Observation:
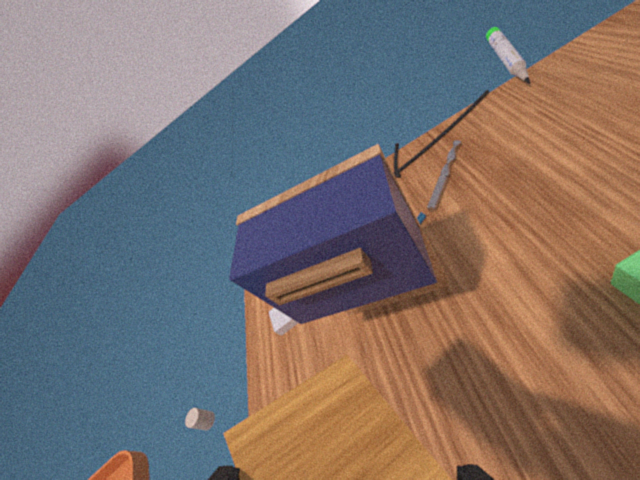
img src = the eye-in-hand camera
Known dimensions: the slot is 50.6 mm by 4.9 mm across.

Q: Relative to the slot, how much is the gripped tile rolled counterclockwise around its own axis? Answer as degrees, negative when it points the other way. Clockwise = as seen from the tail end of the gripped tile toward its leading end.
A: -32

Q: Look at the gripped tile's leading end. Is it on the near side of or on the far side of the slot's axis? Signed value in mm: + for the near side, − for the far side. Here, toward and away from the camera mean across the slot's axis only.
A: +17.1

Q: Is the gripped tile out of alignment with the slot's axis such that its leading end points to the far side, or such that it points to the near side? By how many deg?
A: far side, 17°

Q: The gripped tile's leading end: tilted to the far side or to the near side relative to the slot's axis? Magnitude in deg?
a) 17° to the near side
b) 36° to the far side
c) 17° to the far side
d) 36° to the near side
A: c

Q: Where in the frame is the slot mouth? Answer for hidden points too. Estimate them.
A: (317, 285)

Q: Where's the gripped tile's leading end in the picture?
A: (291, 392)

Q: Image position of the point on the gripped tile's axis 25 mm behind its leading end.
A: (330, 459)

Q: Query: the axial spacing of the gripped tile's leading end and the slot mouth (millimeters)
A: 55.6 mm

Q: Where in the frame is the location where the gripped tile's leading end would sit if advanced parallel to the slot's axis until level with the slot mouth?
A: (293, 267)

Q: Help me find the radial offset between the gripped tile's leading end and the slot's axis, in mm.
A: 20.8 mm
